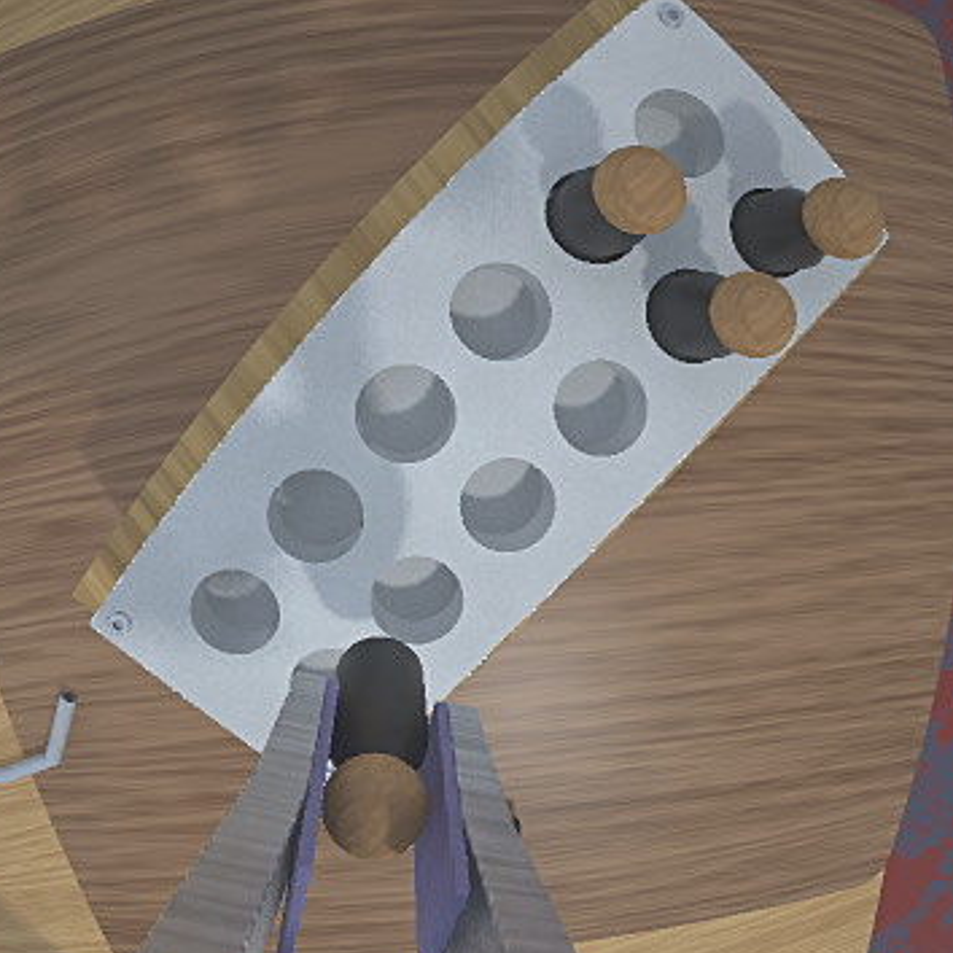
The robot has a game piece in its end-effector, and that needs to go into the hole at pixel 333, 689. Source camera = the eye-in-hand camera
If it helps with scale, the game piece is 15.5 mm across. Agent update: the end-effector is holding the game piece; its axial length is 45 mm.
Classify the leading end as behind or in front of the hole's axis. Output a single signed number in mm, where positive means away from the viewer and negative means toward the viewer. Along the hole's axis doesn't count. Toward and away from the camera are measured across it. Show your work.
Leading end at (379, 675), hole at (333, 689)
Gap along the axis ≈ 17.8 mm
Pushed straight in, it lands at (381, 636)
Its miss has a component of 57.8 px toward the viewer
Scale that way ≈ 4.5 px/mm
Offset = 57.8 / 4.5 = 12.8 mm
=> -12.8

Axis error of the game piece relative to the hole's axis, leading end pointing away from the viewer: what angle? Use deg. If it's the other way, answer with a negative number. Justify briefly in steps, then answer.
Leading end at (379, 675)
30 mm back along its center line: (376, 771)
If it were straight, that would be at (376, 771)
The difference has a component of 0.0 px away from the viewer
At about 5.99 px/mm, that's 0.0 / 5.99 = 0.0 mm
Its rear end leans asin(0.0 / 30) = 0° that way
=> 0
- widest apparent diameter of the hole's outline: 89 px
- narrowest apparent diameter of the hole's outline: 78 px
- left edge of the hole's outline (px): (289, 684)
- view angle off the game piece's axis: 26 deg
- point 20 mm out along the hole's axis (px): (325, 739)
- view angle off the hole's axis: 28 deg
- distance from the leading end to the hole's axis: 15.4 mm
